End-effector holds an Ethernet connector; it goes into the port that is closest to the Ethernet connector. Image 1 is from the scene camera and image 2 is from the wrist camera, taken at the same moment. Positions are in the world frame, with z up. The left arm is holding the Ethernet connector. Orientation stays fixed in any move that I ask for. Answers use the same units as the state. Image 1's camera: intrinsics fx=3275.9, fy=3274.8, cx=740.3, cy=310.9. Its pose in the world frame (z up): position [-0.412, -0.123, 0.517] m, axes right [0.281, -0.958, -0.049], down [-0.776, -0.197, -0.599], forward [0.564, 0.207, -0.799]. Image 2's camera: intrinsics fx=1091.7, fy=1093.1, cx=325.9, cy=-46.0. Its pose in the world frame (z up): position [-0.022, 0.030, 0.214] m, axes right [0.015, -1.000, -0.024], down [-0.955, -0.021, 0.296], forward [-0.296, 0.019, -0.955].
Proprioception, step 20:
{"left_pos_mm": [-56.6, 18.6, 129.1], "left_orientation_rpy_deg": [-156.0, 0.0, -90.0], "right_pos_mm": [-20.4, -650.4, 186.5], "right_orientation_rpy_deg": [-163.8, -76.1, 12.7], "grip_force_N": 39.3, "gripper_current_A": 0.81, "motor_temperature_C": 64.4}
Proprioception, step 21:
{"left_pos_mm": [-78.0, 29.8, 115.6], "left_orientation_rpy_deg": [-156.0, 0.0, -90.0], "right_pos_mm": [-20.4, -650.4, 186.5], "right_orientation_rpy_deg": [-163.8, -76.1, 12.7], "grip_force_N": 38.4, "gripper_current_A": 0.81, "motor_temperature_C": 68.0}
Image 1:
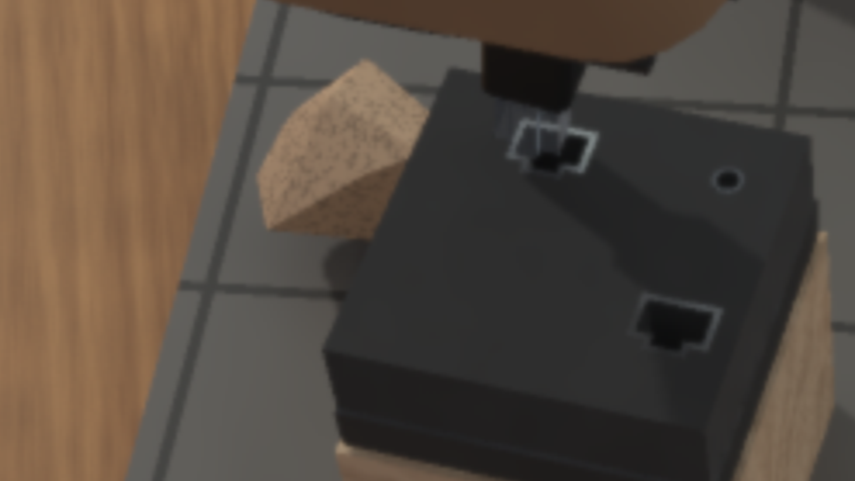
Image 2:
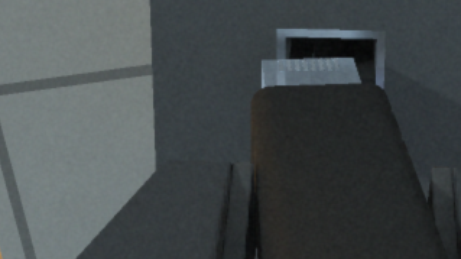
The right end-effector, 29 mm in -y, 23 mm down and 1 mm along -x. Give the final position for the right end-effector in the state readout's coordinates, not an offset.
[-21.4, -679.4, 163.5]
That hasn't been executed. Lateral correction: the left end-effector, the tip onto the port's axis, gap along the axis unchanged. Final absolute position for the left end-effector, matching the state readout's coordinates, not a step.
[-76.9, 26.9, 115.6]
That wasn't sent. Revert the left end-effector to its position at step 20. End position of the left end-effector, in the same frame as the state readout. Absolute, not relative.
[-56.6, 18.6, 129.1]
